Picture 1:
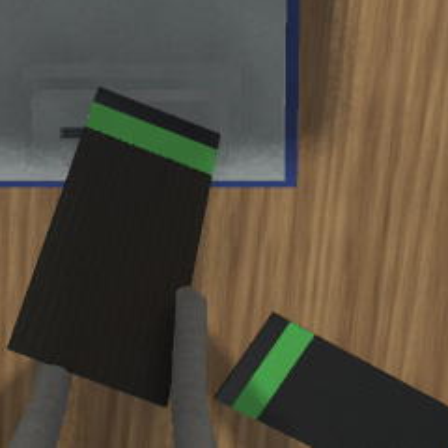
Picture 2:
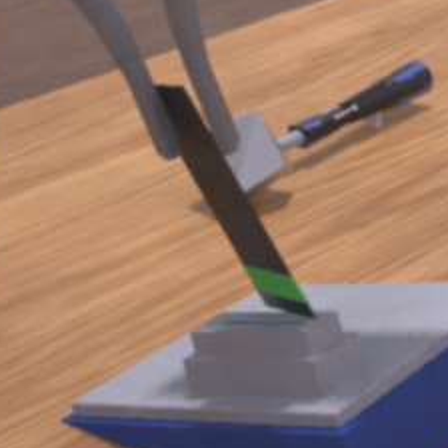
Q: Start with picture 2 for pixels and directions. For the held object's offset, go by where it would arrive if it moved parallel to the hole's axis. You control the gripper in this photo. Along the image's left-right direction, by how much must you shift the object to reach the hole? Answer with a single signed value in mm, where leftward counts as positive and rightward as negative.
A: +5.9 mm
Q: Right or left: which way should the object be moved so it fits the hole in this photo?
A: left
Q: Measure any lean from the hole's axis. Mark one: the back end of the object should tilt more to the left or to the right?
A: right
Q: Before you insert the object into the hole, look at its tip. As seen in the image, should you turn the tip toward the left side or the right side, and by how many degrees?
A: The left side, 15 degrees
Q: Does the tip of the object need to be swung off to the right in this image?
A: No.
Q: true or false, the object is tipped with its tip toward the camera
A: false
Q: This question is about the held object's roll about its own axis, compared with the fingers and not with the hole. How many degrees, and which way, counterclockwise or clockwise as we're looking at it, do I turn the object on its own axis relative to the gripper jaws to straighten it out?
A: 22 degrees counterclockwise
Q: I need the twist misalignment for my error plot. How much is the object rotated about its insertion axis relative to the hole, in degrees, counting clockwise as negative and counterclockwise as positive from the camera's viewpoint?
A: -22°
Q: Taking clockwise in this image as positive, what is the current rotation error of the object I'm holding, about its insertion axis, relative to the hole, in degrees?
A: +22°
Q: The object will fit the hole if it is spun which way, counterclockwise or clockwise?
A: counterclockwise
